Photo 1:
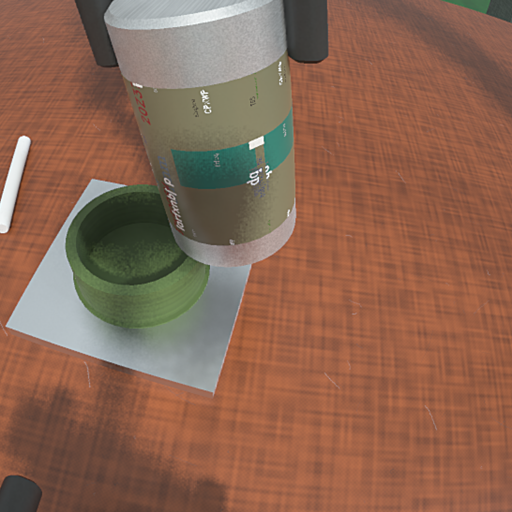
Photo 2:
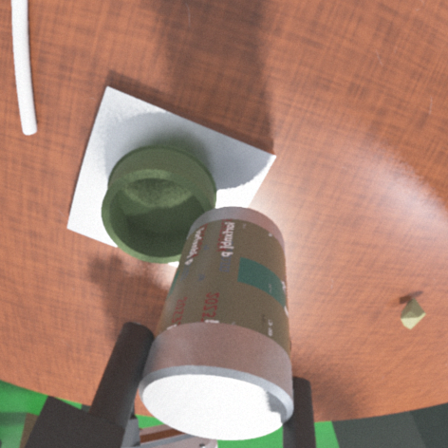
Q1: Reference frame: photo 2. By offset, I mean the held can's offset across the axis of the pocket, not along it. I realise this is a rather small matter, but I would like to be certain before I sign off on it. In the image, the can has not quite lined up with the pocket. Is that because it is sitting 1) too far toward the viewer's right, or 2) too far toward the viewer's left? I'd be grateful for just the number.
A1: 1
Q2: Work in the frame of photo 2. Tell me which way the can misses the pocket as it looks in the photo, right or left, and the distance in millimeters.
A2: Right, 41.7 millimeters
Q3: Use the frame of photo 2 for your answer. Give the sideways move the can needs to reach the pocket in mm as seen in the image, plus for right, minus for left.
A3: -41.7 mm
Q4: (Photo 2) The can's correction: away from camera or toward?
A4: Toward the camera.
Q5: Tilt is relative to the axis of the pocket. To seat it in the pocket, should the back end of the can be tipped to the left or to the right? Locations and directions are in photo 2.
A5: right
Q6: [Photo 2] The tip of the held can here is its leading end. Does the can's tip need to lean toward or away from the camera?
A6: It needs to lean toward the camera.
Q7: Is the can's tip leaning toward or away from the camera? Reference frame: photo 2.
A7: It's leaning away from the camera.
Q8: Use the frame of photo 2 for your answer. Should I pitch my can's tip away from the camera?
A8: No.
